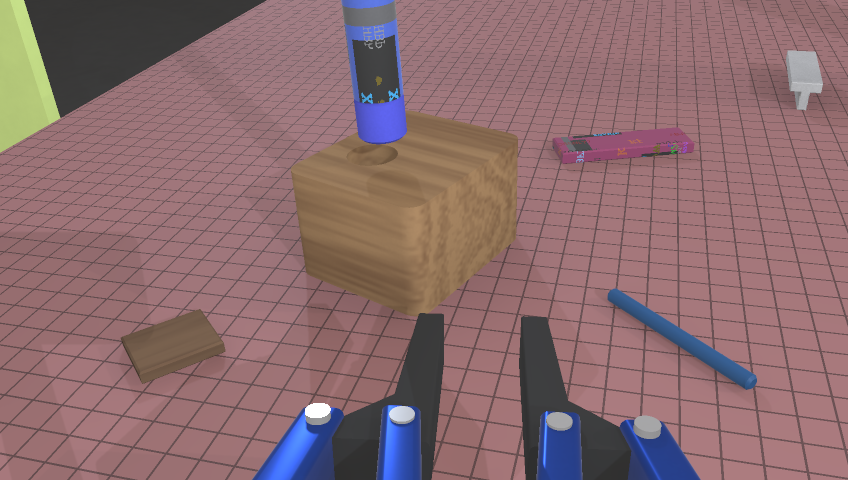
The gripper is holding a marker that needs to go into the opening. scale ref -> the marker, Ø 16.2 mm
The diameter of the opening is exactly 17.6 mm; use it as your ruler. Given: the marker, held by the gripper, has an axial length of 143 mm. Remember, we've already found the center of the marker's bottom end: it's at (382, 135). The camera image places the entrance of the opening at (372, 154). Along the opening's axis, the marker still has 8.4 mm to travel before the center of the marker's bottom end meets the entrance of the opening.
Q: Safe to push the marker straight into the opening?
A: No. Shift the marker 4 mm left and 4 mm to the far side. Then push it straight in.
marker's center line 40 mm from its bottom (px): (369, 14)
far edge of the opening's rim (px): (371, 144)
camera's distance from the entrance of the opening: 26.7 cm
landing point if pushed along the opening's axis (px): (384, 158)
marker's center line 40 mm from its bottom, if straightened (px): (373, 13)
